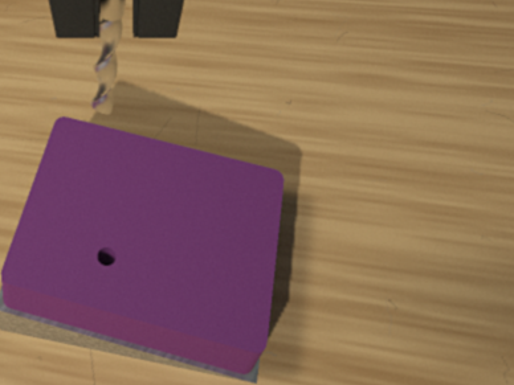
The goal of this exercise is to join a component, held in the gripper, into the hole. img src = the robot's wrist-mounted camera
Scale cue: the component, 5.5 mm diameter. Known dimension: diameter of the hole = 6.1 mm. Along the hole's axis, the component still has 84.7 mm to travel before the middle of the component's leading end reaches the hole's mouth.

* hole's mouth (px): (106, 256)
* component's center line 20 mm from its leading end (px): (106, 56)
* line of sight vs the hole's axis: 24°
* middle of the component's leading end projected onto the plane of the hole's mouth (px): (85, 260)

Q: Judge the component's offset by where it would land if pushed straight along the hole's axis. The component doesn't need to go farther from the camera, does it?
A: Yes, it does.

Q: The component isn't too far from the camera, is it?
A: No, it isn't.
